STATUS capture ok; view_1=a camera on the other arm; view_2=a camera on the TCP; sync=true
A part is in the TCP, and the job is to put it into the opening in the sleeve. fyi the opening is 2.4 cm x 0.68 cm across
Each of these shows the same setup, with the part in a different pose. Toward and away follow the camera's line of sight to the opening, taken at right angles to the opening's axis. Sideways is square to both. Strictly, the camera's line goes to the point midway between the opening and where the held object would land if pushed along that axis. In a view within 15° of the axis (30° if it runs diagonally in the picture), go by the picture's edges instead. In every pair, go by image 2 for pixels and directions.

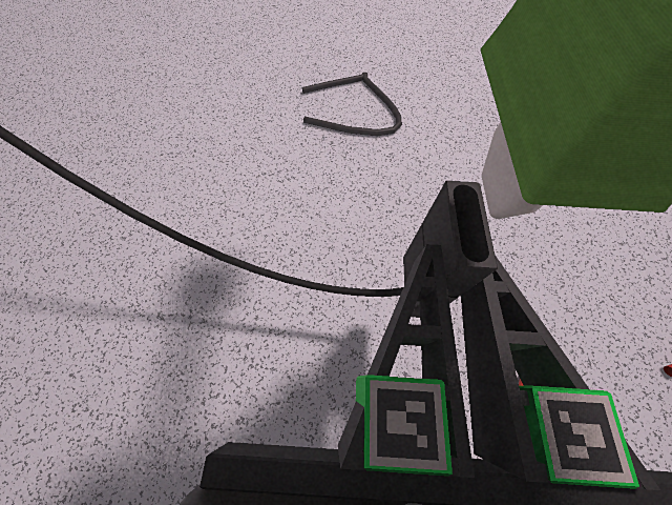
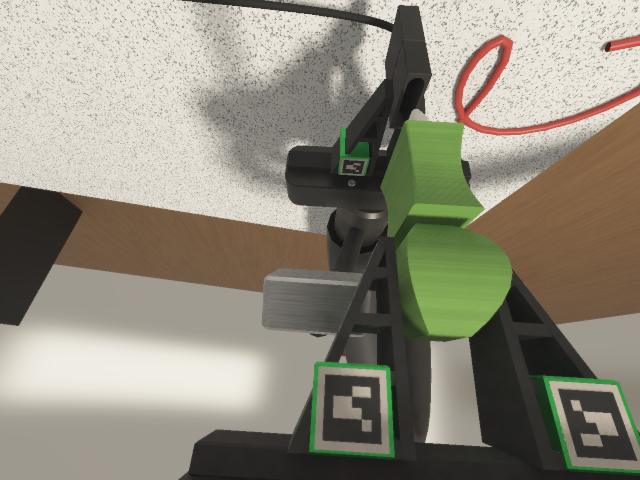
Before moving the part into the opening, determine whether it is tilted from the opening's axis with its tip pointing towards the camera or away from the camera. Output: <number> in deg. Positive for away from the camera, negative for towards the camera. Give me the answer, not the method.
0

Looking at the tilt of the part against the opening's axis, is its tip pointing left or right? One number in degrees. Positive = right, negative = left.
0

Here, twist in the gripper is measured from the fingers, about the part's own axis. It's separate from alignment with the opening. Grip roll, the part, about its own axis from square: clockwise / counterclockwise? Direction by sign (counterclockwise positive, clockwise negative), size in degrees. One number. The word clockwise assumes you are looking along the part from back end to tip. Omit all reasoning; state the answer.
0

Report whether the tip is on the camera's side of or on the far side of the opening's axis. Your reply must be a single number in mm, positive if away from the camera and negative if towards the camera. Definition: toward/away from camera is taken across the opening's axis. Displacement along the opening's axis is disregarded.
0.0

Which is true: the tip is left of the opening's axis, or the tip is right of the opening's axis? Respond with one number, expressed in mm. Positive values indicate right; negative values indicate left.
0.0

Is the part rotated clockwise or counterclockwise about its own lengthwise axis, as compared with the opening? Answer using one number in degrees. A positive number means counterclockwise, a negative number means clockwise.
0
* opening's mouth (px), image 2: [408, 104]

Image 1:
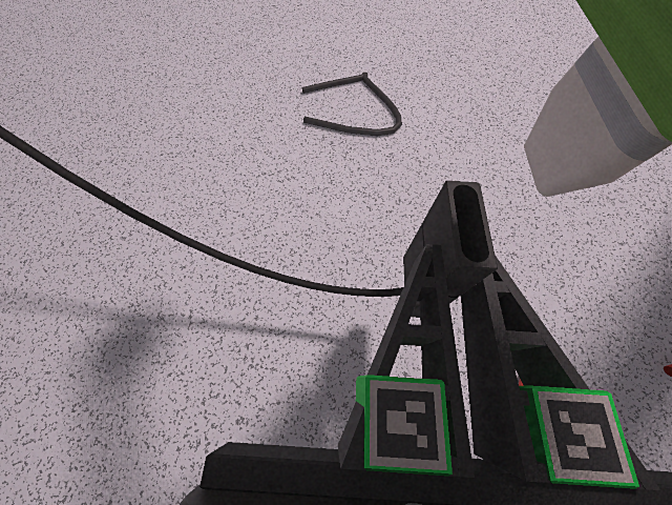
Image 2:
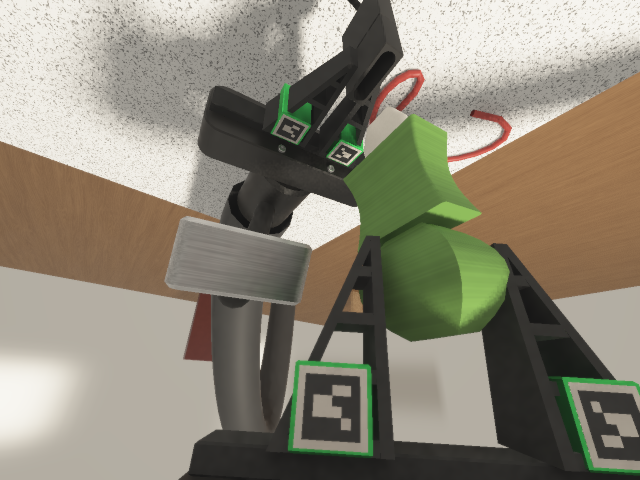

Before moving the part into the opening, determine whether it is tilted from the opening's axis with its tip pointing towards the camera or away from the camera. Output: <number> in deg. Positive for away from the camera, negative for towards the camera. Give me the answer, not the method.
-5

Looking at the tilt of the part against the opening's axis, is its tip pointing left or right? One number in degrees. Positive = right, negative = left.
-6

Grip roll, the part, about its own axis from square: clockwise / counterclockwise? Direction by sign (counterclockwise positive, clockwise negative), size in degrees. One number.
-31

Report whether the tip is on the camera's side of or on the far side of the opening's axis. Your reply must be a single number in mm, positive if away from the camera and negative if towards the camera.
3.3

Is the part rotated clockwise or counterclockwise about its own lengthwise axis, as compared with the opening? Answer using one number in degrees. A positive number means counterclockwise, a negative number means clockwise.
-2
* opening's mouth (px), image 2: [373, 78]

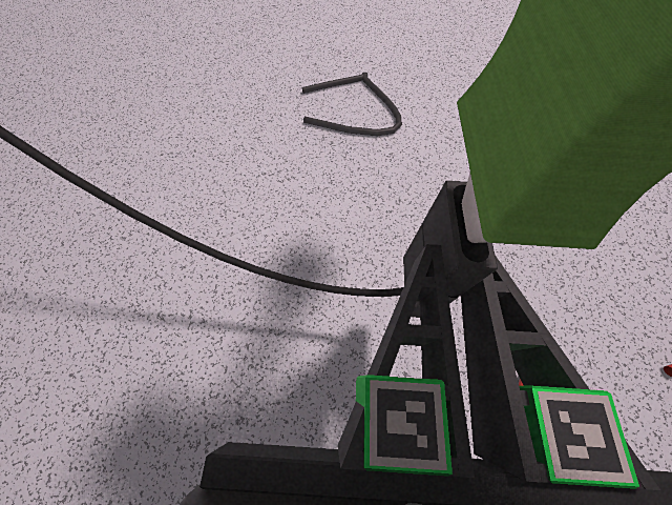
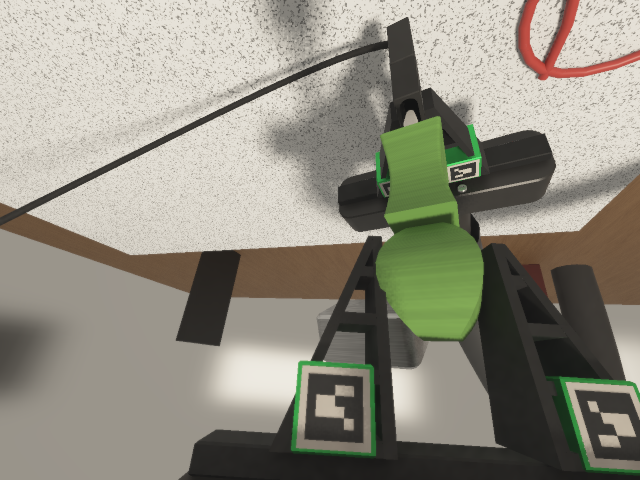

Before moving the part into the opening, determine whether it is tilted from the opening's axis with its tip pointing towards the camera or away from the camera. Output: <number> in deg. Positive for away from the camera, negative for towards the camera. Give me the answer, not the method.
0

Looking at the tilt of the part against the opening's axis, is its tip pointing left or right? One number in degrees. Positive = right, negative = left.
0

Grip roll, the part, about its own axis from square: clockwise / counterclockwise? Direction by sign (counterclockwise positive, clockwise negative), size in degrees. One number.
28

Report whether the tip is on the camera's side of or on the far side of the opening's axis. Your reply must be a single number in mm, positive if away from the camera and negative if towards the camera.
0.0

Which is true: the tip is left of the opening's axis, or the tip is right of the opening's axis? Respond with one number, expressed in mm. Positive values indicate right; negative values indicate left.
0.0

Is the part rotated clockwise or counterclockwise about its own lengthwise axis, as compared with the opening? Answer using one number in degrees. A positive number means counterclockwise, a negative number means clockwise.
0
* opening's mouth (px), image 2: [412, 122]

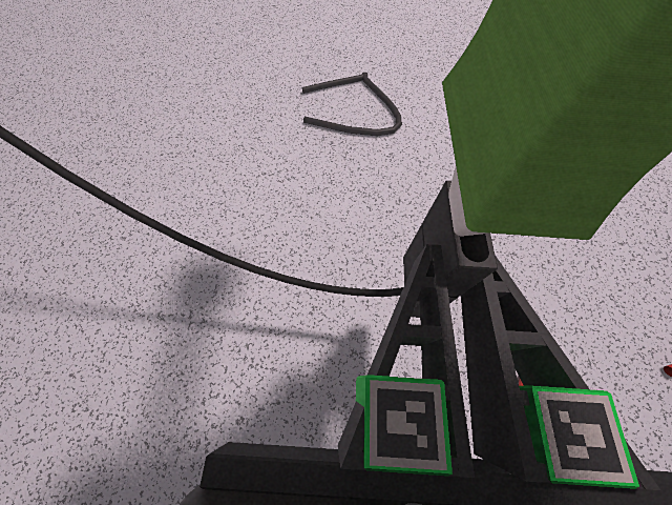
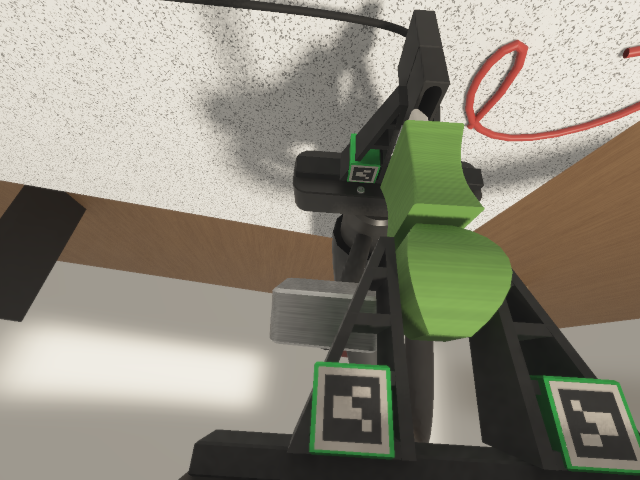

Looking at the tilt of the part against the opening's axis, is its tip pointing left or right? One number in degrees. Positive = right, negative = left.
-1

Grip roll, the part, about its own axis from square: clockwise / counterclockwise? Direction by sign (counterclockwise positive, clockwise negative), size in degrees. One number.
0

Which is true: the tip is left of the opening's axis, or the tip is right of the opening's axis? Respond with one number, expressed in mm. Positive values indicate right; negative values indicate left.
-5.5

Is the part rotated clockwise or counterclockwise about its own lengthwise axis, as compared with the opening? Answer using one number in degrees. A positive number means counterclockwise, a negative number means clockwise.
0
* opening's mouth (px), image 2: [424, 113]
